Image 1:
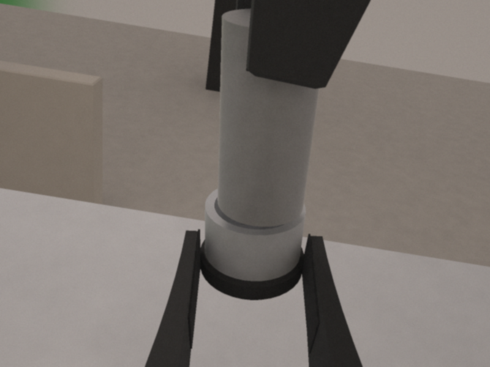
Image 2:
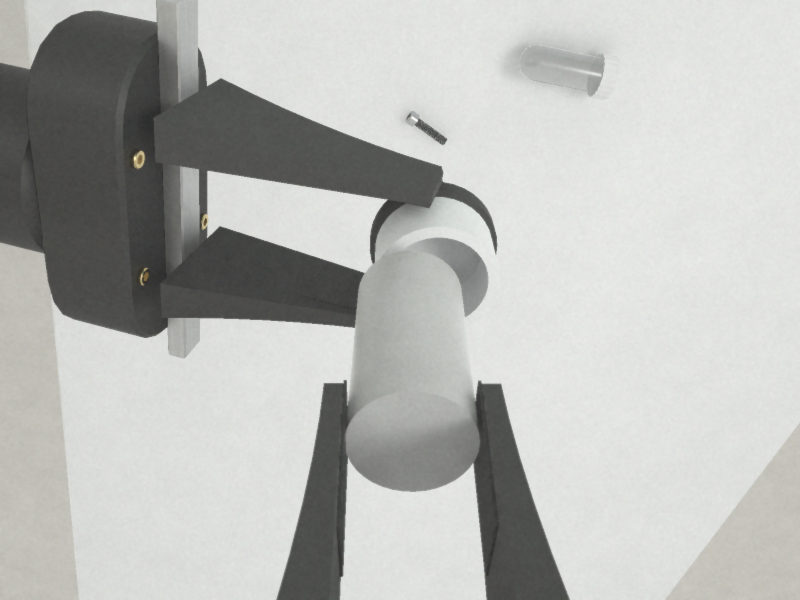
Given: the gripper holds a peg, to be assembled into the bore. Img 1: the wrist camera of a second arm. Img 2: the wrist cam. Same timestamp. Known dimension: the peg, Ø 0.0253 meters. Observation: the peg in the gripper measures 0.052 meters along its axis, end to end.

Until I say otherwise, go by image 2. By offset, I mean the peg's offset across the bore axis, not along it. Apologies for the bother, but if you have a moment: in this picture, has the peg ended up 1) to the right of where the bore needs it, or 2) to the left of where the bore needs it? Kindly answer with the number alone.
2
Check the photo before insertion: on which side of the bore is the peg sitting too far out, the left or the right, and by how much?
The left, 7 mm
